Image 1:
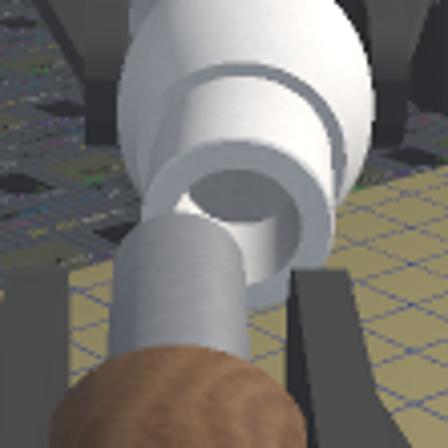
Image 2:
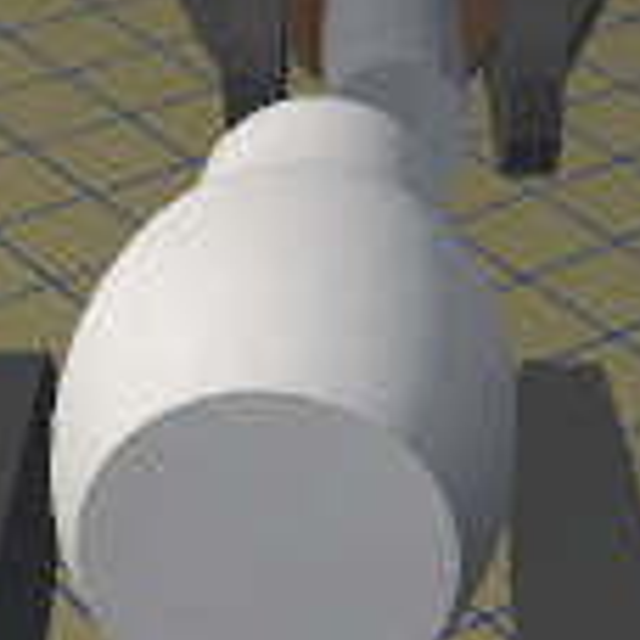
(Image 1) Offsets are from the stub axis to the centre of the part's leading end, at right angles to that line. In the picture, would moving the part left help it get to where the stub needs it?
Yes
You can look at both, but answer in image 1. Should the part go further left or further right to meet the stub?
left
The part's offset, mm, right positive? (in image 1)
5 mm
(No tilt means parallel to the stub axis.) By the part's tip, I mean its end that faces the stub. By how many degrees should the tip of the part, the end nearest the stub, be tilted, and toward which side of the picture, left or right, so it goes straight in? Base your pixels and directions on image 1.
3° to the right
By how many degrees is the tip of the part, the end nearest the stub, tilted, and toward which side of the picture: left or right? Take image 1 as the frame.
3° to the left
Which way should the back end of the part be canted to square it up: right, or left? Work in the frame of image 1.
It should be canted left.
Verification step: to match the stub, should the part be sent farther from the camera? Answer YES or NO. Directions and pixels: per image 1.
NO
